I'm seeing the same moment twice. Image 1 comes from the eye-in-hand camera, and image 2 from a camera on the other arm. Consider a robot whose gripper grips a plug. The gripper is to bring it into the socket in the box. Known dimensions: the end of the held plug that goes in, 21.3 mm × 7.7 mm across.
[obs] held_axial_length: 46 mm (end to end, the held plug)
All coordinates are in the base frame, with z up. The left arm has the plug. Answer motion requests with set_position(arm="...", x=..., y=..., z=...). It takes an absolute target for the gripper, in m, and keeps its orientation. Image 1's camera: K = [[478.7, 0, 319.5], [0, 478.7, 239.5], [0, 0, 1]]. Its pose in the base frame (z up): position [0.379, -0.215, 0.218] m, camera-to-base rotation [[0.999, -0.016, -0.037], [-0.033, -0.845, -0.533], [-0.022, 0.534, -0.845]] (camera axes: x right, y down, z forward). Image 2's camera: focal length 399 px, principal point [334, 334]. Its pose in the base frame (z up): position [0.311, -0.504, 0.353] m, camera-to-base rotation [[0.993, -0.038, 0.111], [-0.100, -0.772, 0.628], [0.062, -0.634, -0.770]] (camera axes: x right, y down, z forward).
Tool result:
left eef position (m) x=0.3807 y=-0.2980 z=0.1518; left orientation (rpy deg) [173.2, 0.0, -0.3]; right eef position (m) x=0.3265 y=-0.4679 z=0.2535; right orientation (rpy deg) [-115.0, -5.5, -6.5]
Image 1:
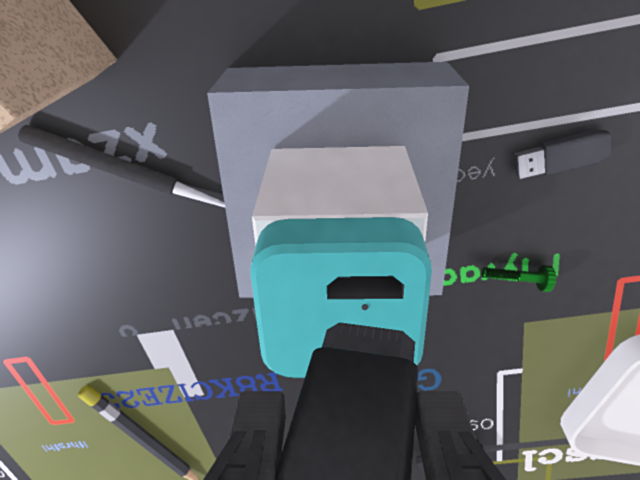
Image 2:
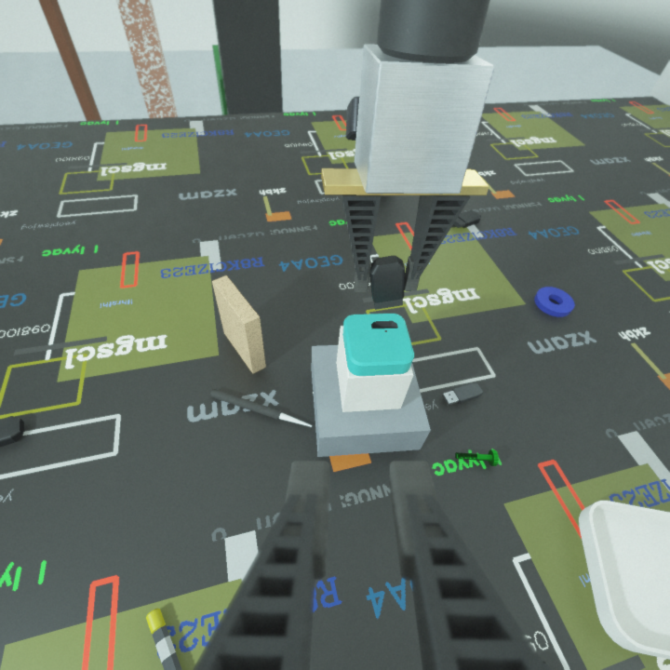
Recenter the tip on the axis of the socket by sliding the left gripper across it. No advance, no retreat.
set_position(arm="left", x=0.3808, y=-0.3002, z=0.1518)
